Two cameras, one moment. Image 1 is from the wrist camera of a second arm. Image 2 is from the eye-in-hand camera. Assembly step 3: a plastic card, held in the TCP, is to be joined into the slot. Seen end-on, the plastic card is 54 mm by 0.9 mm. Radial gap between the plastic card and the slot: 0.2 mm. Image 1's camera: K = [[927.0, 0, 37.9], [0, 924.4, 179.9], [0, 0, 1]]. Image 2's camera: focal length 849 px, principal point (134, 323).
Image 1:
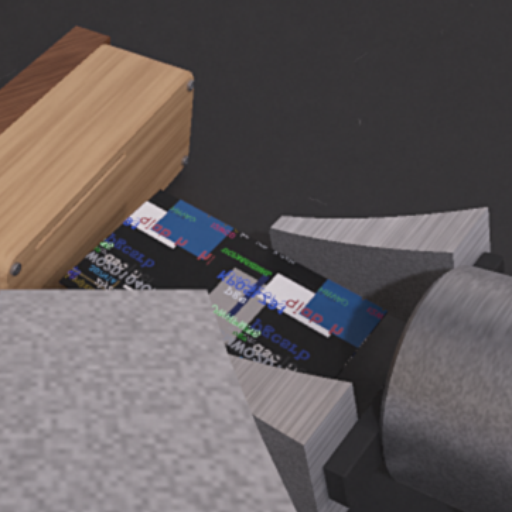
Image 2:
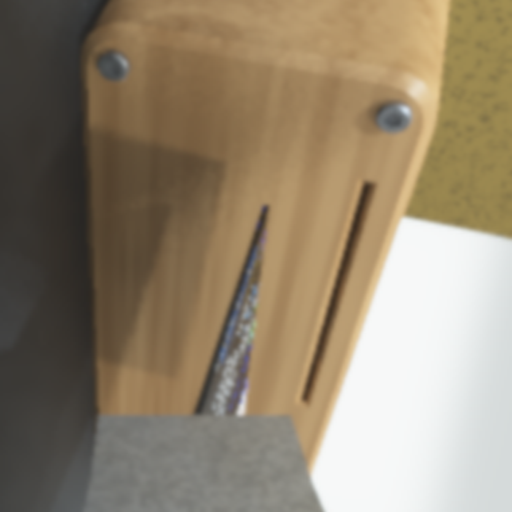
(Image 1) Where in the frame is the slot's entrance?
(83, 197)

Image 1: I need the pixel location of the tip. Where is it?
(111, 233)

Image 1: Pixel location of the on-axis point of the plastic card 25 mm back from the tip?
(171, 269)

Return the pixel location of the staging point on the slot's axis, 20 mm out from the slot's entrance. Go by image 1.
(135, 219)

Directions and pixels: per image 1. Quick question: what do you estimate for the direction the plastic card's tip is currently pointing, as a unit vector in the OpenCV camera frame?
[-0.73, -0.43, 0.53]

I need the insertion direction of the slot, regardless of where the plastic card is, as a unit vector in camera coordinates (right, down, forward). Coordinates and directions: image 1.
[-0.82, -0.35, 0.46]

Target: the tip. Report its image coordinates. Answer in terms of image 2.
(249, 346)

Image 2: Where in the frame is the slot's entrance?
(329, 310)

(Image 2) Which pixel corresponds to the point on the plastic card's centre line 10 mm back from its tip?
(236, 389)

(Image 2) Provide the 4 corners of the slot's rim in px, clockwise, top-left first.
(360, 190), (369, 191), (306, 401), (300, 400)

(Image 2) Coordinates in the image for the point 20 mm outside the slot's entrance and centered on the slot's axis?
(311, 407)

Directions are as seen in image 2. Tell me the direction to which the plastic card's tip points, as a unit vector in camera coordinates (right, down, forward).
[0.29, -0.64, 0.71]

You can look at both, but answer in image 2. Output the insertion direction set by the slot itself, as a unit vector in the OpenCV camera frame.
[0.28, -0.74, 0.61]

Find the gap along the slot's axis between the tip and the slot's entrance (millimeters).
11.0 mm

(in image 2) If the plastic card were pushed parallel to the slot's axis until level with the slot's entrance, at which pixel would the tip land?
(262, 296)

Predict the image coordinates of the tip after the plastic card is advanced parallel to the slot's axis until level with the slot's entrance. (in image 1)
(84, 221)

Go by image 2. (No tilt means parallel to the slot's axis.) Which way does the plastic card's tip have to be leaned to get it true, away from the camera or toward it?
Toward

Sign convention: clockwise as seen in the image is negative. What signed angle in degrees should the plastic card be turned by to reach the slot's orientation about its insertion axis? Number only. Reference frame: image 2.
-3

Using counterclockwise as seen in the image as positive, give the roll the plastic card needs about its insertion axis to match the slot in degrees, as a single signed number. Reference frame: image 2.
-3

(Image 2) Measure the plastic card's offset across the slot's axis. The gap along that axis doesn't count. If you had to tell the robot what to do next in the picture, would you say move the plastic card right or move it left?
I'd say move it right.
